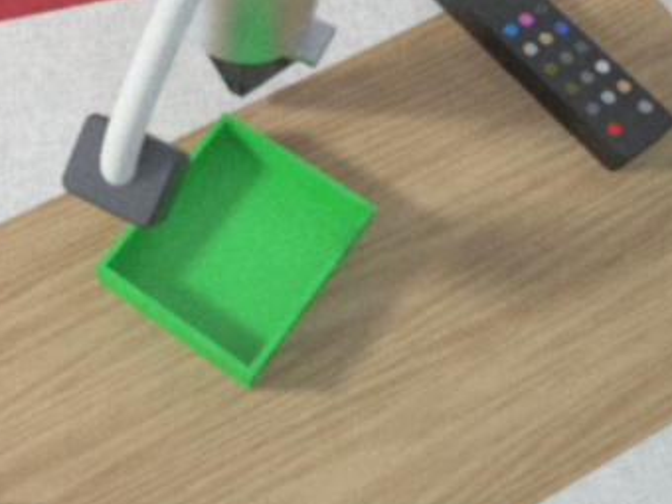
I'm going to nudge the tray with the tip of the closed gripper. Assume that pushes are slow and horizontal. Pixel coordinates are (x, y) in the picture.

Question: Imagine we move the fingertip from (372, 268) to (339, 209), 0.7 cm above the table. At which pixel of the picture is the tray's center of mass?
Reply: (235, 249)

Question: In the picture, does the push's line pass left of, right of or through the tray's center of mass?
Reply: Right of it

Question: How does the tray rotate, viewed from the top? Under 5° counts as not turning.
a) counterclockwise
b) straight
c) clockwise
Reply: a
